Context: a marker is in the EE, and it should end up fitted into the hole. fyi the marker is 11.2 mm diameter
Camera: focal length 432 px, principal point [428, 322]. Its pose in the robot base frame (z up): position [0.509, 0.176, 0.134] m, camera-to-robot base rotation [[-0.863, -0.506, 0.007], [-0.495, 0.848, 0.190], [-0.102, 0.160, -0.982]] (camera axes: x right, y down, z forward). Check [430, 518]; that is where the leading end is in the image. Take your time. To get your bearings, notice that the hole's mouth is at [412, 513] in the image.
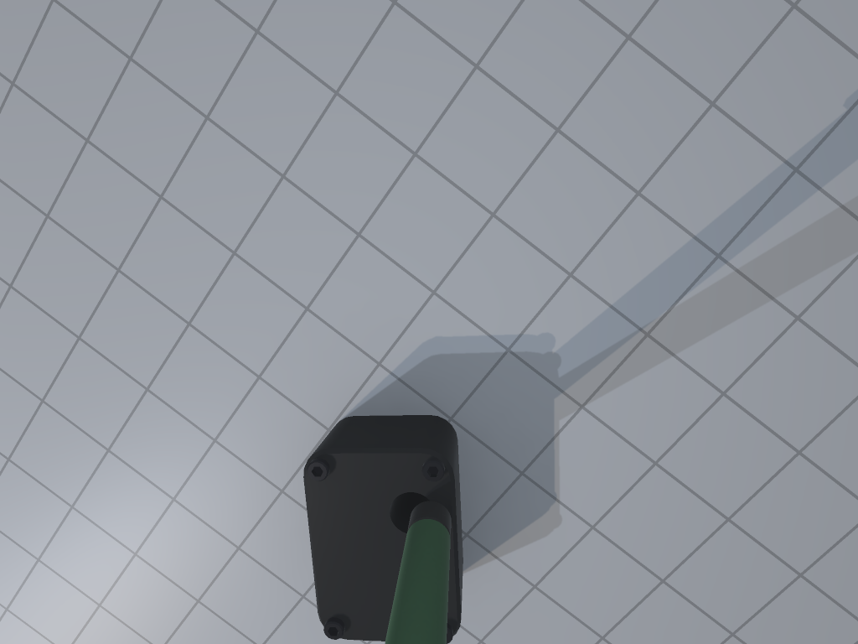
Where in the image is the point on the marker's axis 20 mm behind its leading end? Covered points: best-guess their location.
[424, 569]

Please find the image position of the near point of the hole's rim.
[416, 492]

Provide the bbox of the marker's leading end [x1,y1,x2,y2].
[414, 502, 447, 533]

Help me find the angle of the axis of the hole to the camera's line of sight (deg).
34

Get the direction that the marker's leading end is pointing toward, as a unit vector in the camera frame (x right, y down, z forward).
[0.07, -0.14, 0.99]

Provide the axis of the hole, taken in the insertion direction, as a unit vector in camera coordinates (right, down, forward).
[0.10, -0.16, 0.98]

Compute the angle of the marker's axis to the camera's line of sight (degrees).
32

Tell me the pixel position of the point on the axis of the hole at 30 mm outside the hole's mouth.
[392, 598]

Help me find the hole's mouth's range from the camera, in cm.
13.2 cm

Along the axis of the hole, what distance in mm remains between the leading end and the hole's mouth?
1.5 mm

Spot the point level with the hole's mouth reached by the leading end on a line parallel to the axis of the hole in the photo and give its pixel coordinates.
[431, 514]

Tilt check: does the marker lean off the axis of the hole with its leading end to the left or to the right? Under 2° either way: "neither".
neither

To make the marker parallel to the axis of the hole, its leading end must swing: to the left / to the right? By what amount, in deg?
1° right

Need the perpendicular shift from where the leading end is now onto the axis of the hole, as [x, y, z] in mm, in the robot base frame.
[4.6, 2.6, 0.0]

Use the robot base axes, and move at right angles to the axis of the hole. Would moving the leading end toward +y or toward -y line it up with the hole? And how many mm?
2.6 mm +y

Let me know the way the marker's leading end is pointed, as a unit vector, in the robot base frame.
[0.01, 0.04, -1.00]

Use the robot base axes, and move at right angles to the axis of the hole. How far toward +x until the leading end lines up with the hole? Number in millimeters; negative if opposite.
4.6

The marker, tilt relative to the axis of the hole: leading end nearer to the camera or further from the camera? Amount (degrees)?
2° further

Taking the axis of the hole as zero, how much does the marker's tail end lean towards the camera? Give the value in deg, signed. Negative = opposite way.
2
